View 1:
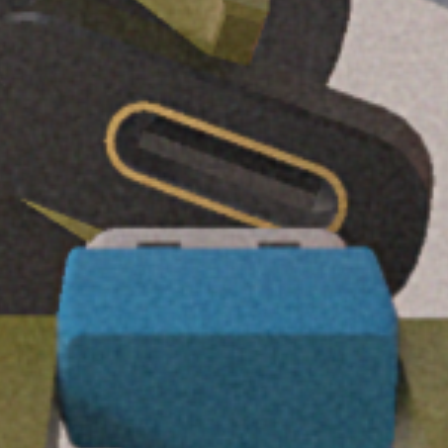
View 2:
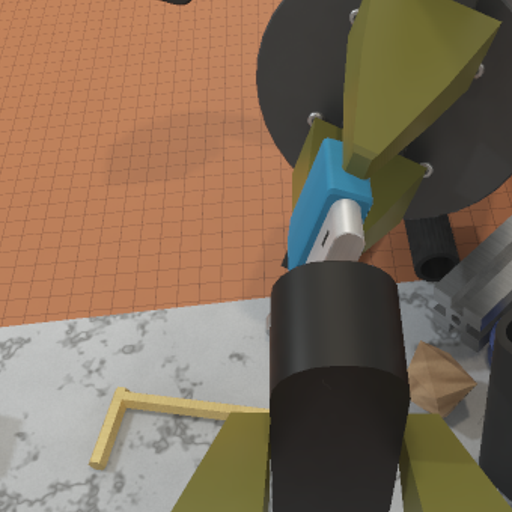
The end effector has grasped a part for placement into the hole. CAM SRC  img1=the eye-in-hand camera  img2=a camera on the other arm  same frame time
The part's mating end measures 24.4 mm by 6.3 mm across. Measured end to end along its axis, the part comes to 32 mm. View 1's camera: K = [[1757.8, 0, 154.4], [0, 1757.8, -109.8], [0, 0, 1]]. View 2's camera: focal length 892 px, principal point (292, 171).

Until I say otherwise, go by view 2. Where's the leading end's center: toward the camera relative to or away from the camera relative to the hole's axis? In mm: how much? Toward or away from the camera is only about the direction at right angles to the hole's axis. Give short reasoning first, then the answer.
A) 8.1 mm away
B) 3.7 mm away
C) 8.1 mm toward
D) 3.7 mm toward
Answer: View 2: leading end at (332, 279), hole at (324, 371)
View 1: leading end at (217, 260), hole at (225, 172)
Let g be the gap along the axis, d the offset away from view 2's camera, and s the offset to the right in view 2
s ≈ 2.3 mm
In view 2 it looks 17.5 mm out along the axis: 0.85 g - 0.53 d = 17.5
In view 1 it looks 4.1 mm across the axis (right is positive): 0.98 d + 0.22 s = 4.1
Solving: g = 22.9 mm, d = 3.7 mm
Answer: B

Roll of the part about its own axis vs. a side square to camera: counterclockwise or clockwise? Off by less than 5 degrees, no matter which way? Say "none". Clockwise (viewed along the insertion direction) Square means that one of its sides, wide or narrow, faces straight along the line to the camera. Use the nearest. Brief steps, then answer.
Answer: Across its leading end, its midline runs from (317, 276) to (347, 283)
Square to the camera, that would run from (316, 280) to (348, 278)
So it's rolled about 23° counterclockwise
Answer: counterclockwise

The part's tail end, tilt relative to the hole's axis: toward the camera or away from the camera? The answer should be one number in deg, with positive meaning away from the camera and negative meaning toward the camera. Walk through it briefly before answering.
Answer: Leading end at (332, 279)
30 mm back along its center line: (325, 190)
If it were straight, that would be at (326, 171)
The difference has a component of 17.6 px away from the camera
At about 3.14 px/mm, that's 17.6 / 3.14 = 5.6 mm
Its tail end leans asin(5.6 / 30) = 11° that way, so its leading end points toward the camera
Answer: 11

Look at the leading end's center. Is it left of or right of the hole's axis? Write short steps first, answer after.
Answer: Leading end at (332, 279), hole at (324, 371)
Gap along the axis ≈ 22.9 mm
Pushed straight in, it lands at (337, 382)
Its miss has a component of 13.2 px right
Scale that way ≈ 5.67 px/mm
Offset = 13.2 / 5.67 = 2.3 mm
Answer: right

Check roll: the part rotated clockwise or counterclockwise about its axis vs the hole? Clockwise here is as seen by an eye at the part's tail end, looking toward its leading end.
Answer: counterclockwise

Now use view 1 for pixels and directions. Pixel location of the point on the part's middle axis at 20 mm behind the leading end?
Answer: (225, 336)

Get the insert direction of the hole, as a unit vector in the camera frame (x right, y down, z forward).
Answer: [0.18, -0.04, 0.98]

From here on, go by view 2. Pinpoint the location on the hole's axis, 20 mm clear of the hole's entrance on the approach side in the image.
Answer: (320, 280)

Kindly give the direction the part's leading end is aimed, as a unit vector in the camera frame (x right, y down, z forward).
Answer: [0.02, 0.57, -0.82]

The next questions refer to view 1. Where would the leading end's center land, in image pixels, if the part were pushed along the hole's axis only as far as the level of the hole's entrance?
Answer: (248, 206)

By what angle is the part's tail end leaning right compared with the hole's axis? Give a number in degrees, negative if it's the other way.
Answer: 10

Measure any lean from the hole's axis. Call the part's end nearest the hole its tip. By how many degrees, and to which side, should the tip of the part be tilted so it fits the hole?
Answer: 10° to the right
